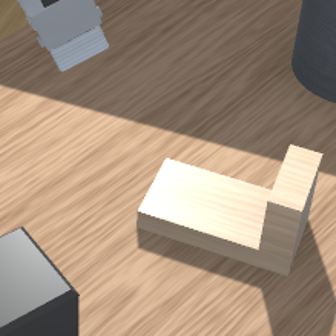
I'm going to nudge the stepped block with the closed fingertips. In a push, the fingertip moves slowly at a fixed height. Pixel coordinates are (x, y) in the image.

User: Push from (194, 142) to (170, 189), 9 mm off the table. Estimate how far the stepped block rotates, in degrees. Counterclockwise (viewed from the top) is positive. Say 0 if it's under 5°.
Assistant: 29

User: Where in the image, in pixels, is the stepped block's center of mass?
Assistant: (248, 210)

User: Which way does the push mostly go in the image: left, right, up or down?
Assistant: down
